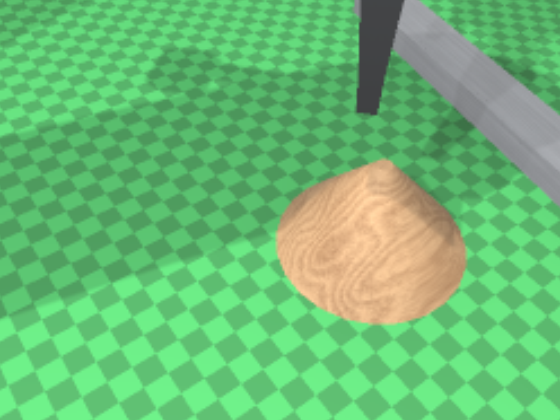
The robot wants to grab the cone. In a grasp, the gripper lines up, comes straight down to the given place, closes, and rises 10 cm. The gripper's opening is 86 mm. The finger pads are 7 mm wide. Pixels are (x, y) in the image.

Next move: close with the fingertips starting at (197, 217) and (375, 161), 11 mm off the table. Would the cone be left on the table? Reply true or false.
true
